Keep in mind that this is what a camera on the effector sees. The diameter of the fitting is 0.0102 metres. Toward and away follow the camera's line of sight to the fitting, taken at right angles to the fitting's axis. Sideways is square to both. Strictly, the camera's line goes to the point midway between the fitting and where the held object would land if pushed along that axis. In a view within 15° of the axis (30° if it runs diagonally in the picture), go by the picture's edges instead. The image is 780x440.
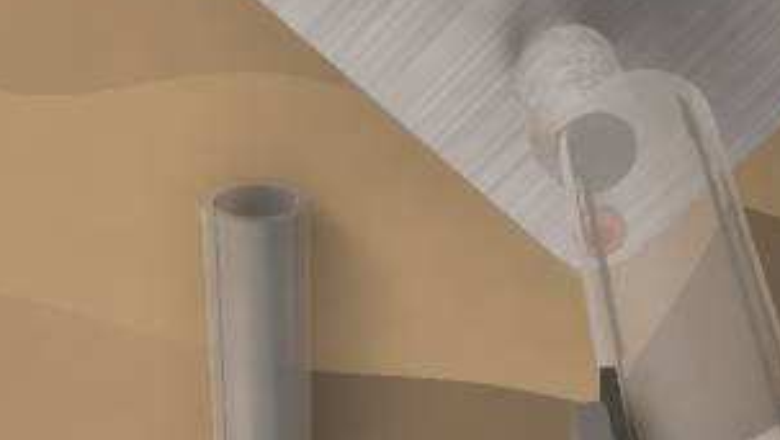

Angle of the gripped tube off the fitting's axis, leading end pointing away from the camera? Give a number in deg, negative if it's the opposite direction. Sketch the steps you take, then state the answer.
Leading end at [635, 140]
30 mm back along its center line: [686, 343]
If it were straight, that would be at [712, 329]
The difference has a component of 4.1 px away from the camera
At about 10.72 px/mm, that's 4.1 / 10.72 = 0.4 mm
Its back end leans asin(0.4 / 30) = 1° that way, so its leading end points towards the camera
So: -1
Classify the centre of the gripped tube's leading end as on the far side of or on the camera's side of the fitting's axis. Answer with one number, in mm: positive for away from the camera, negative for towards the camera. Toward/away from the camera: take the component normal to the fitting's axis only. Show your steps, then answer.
Leading end at [635, 140], fitting at [593, 153]
Gap along the axis ≈ 1.0 mm
Pushed straight on, it lands at [633, 135]
Its miss has a component of 0.9 px towards the camera
Scale that way ≈ 9.99 px/mm
Offset = 0.9 / 9.99 = 0.1 mm
So: -0.1
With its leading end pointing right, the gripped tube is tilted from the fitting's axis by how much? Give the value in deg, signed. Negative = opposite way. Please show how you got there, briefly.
Leading end at [635, 140]
30 mm back along its center line: [686, 343]
If it were straight, that would be at [712, 329]
The difference has a component of 28.4 px left
At about 13.83 px/mm, that's 28.4 / 13.83 = 2.1 mm
Its back end leans asin(2.1 / 30) = 4° that way, so its leading end points right
So: 4
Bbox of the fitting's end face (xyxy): [549, 112, 637, 194]
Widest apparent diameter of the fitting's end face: 92 px
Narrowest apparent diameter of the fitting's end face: 78 px
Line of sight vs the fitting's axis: 30 degrees
